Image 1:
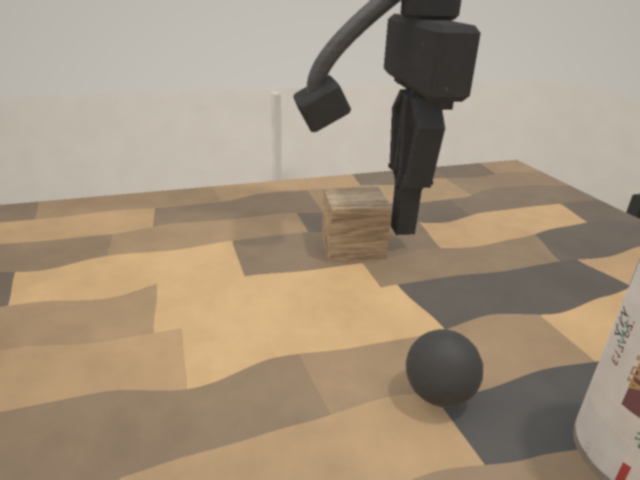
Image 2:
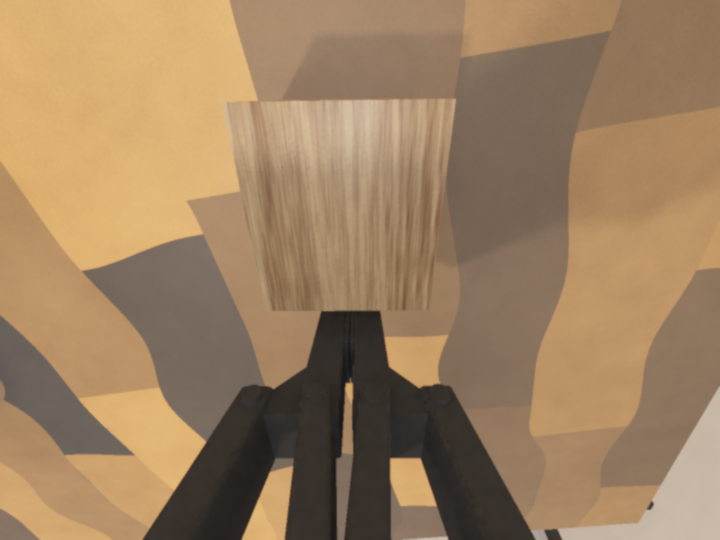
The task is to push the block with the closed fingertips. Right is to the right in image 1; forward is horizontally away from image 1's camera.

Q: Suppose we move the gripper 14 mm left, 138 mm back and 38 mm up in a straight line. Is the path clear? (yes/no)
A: yes
